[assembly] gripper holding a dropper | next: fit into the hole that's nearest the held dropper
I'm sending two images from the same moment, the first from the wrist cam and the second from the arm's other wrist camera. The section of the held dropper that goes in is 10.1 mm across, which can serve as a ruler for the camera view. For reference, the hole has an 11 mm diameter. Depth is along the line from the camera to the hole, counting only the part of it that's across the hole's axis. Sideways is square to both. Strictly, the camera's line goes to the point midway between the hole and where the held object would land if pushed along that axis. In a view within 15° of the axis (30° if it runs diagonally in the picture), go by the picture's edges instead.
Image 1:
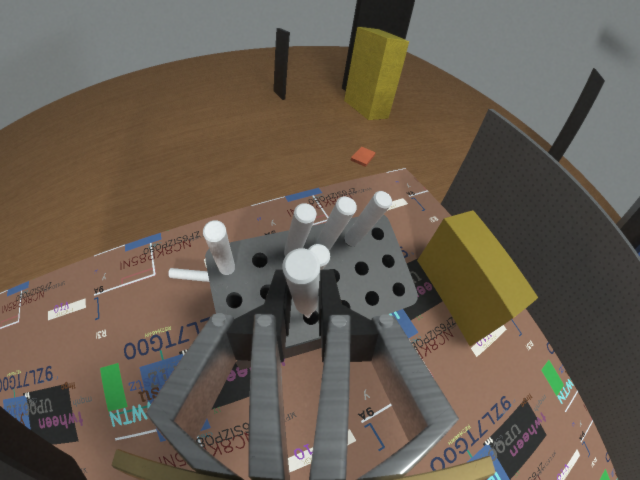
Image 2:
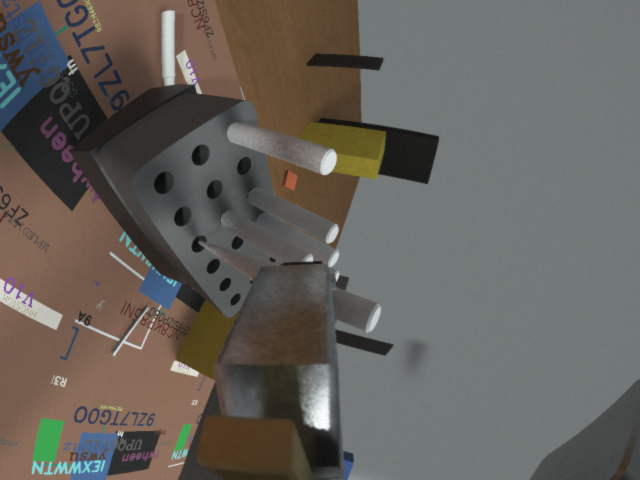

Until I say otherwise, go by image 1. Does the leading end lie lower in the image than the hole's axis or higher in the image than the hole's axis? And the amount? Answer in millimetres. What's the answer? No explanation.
0.0 mm
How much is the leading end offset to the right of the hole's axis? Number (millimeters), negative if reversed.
-2.1
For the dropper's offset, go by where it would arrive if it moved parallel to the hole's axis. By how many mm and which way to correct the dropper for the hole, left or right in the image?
2.1 mm right
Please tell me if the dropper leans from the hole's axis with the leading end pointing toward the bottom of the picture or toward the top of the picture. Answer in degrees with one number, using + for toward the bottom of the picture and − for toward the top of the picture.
1
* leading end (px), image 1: (308, 316)
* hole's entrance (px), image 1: (310, 316)
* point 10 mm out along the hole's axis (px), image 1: (313, 314)
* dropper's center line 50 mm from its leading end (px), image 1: (306, 301)
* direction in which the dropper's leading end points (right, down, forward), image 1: [-0.02, 0.41, 0.91]
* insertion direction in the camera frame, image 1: [-0.20, 0.38, 0.90]
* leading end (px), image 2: (200, 242)
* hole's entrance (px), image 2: (199, 244)
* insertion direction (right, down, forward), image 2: [-0.81, -0.42, 0.40]
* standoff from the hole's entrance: 1.4 mm
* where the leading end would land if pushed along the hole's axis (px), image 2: (198, 241)
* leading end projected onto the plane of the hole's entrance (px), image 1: (307, 316)
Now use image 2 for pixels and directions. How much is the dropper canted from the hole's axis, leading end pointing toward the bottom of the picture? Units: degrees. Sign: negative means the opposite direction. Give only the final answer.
7
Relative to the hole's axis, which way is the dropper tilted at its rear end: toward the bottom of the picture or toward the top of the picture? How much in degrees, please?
up, 7 degrees
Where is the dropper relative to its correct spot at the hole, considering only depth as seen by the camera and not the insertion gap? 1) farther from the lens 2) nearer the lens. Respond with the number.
2
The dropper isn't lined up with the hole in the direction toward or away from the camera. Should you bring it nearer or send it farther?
Farther
